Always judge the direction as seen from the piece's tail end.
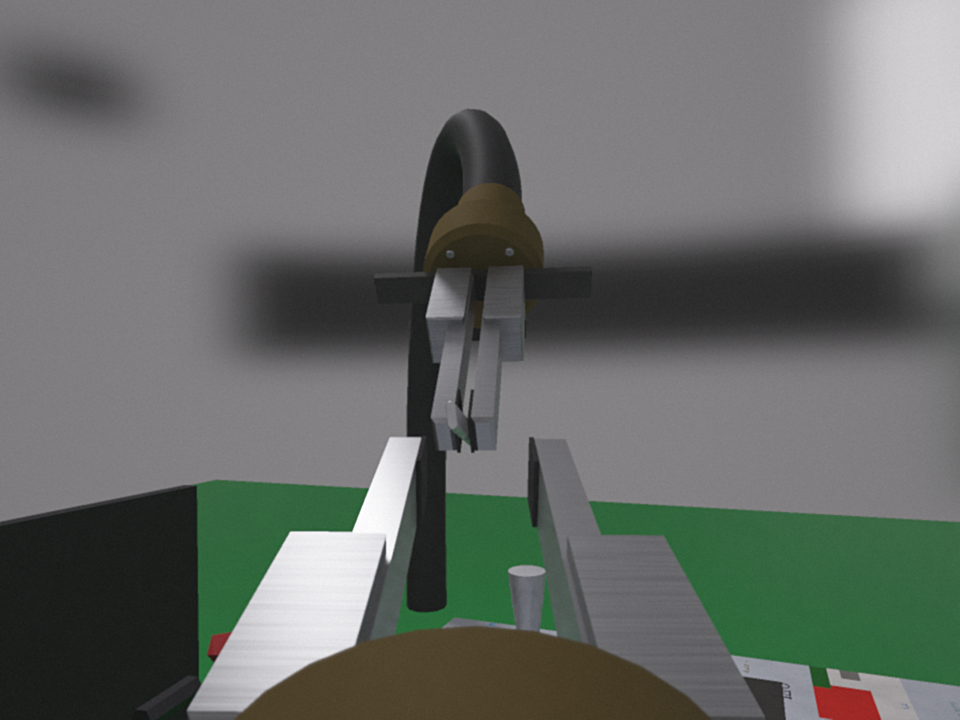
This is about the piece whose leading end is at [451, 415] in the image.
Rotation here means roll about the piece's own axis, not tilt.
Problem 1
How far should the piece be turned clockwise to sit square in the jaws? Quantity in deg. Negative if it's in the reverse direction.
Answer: -7
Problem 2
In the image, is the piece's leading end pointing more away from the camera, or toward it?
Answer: Toward
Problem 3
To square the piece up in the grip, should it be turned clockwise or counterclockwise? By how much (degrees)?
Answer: Counterclockwise, 7°
